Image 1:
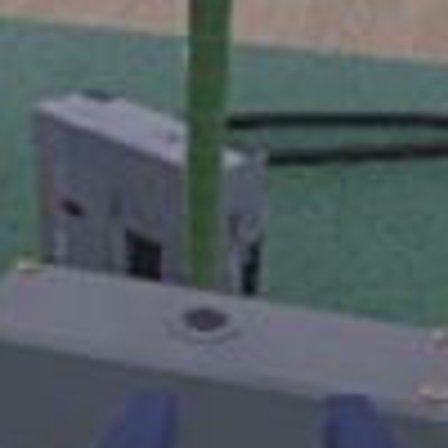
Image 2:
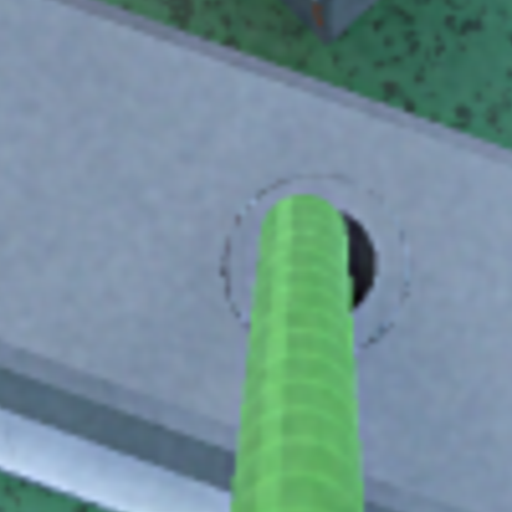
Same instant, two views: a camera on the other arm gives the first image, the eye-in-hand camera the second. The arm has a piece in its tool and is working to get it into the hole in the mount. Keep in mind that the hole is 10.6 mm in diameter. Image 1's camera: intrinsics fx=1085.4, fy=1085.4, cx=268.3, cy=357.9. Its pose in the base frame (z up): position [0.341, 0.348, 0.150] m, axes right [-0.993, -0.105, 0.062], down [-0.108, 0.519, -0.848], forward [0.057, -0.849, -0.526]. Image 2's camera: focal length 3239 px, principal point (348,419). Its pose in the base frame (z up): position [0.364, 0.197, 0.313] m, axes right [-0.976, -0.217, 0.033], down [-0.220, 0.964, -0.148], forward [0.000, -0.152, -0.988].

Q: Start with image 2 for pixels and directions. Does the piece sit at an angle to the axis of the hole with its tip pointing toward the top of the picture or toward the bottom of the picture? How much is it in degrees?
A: up, 21°
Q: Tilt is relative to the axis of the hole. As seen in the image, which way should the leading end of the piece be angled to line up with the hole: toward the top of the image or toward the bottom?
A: bottom
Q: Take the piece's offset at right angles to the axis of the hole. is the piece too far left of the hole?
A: yes
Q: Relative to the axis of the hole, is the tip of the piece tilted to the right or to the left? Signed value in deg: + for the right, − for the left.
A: 1
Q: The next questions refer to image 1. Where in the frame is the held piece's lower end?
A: (199,272)
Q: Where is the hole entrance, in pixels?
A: (204,319)
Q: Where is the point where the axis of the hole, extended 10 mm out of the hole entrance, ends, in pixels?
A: (206,279)
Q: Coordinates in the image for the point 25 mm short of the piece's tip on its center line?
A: (202,187)
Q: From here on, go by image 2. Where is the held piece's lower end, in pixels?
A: (303,237)
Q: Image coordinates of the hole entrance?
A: (317,263)
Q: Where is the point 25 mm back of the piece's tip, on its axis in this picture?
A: (302,287)
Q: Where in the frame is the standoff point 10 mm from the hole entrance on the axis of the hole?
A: (320,241)
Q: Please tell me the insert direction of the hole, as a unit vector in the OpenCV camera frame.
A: [-0.03, 0.15, 0.99]
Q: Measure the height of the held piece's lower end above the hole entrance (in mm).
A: 11.8 mm
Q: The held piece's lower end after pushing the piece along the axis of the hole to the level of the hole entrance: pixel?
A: (300,264)
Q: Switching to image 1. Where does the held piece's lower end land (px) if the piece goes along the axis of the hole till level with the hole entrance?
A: (198,319)
